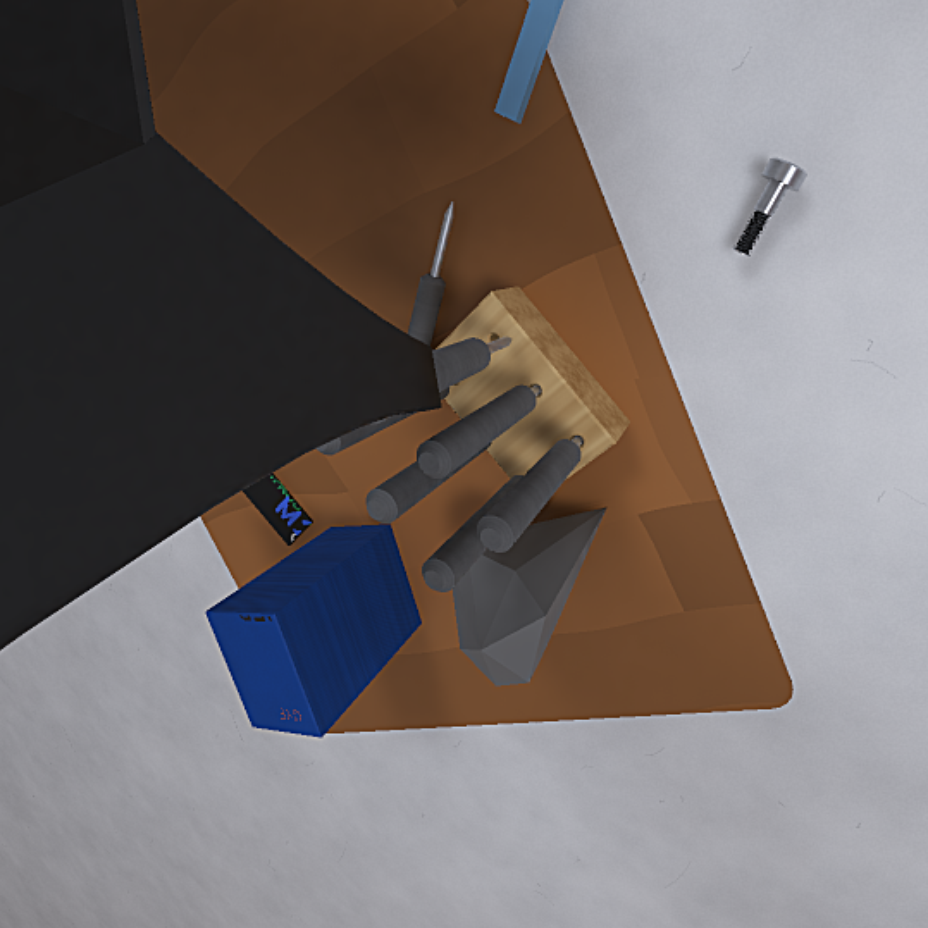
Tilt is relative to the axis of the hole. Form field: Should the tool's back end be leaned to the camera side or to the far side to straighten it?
The back end should be leaned 7° to the far side.
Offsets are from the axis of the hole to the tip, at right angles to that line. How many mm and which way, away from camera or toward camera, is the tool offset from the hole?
6.3 mm toward the camera.
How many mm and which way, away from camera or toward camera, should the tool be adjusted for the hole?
6.3 mm away from the camera.
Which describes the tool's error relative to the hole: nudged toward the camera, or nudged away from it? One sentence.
It's nudged toward the camera.
